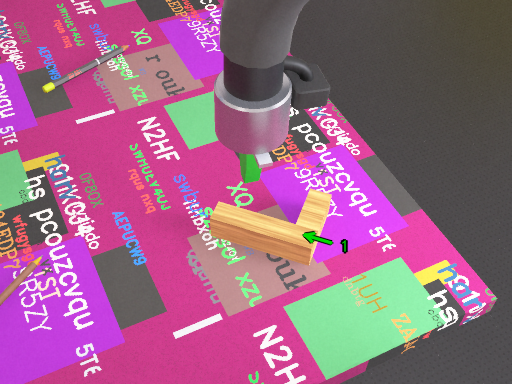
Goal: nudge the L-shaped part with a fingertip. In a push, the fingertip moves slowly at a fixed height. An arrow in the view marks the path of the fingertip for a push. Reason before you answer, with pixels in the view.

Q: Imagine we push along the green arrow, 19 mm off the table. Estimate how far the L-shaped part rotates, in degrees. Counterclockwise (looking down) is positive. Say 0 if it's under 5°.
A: Center of mass: (279, 228)
Path: (331, 242) to (305, 235)
Looking along the push, its line passes 1 mm left of the center of mass.
That leaves almost no lever to turn it.
Answer: 0
